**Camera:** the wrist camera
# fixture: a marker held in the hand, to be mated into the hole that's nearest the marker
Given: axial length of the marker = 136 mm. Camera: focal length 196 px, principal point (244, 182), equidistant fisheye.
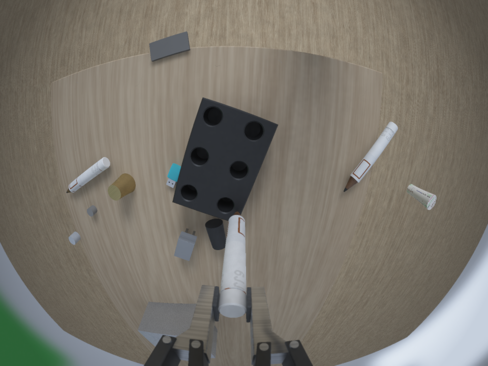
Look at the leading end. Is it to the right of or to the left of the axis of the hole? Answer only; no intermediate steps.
right

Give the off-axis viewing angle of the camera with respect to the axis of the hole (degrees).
28°

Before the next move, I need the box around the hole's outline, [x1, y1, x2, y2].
[217, 198, 233, 212]

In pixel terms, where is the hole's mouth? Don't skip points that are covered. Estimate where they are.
(225, 205)

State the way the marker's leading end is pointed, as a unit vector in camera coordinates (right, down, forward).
[-0.01, -0.34, 0.94]

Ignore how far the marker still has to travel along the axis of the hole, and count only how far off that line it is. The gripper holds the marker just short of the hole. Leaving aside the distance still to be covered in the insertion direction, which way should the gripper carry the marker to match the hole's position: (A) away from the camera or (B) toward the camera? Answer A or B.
B

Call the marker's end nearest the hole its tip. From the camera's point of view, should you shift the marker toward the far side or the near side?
The near side

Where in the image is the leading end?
(237, 211)

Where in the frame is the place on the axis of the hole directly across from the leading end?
(225, 205)

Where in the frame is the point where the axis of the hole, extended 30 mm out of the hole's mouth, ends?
(223, 218)

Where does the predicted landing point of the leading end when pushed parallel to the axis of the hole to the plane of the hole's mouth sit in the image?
(237, 211)
